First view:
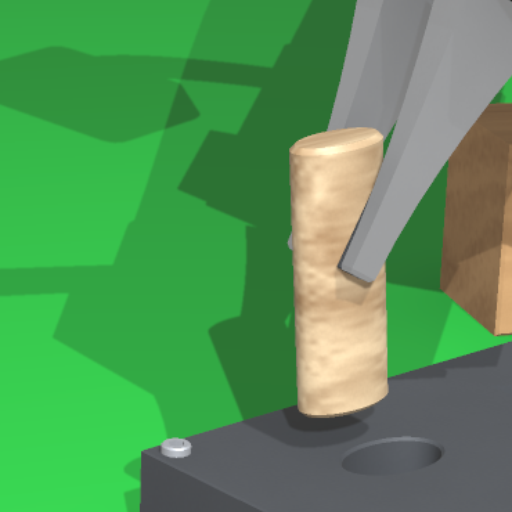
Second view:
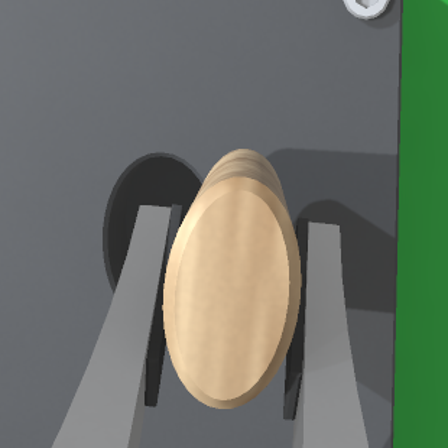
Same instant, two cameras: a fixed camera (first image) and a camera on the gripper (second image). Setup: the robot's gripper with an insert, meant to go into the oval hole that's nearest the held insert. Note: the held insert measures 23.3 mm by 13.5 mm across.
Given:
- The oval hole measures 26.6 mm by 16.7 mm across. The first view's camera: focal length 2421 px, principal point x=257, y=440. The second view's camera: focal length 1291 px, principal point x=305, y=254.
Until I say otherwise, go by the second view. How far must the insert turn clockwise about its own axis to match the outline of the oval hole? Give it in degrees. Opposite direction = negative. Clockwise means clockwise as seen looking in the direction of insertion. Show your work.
Across its tip, its midline runs from x=201, y=224 to x=276, y=232
Matched to the oval hole, that would run from x=200, y=228 to x=276, y=228
So it's rolled about 6° clockwise
Final answer: -6

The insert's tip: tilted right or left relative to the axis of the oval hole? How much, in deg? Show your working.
Tip at x=238, y=228
50 mm back along its center line: x=233, y=278
If it were straight, that would be at x=213, y=307
The difference has a component of 20.6 px right
At about 9.38 px/mm, that's 20.6 / 9.38 = 2.2 mm
Its back end leans asin(2.2 / 50) = 3° that way, so its tip points left
Final answer: Left, 3°

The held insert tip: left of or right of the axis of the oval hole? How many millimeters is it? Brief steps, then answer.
Tip at x=238, y=228, oval hole at x=161, y=243
Gap along the axis ≈ 9.3 mm
Pushed straight in, it lands at x=242, y=218
Its miss has a component of 80.9 px right
Scale that way ≈ 6.57 px/mm
Offset = 80.9 / 6.57 = 12.3 mm
Final answer: Right, 12.3 mm

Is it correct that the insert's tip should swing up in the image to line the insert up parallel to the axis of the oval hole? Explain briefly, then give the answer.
Tip at x=238, y=228
50 mm back along its center line: x=233, y=278
If it were straight, that would be at x=213, y=307
The difference has a component of 28.1 px up in the image
At about 9.16 px/mm, that's 28.1 / 9.16 = 3.1 mm
Its back end leans asin(3.1 / 50) = 4° that way, so its tip points down in the image
Final answer: Yes

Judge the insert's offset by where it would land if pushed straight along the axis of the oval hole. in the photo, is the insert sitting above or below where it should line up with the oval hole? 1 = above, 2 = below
1

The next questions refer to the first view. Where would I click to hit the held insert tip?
x=343, y=404

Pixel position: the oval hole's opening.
x=392, y=455

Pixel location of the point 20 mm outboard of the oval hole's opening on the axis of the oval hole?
x=397, y=371

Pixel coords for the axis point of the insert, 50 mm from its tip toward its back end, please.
x=337, y=189

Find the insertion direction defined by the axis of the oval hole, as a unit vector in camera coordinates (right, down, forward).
[-0.04, 0.92, 0.38]

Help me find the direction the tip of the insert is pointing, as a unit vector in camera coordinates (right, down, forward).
[0.04, 0.92, 0.39]

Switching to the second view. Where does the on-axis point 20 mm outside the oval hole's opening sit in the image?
x=145, y=269

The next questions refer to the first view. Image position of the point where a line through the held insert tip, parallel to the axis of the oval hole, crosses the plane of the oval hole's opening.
x=341, y=442
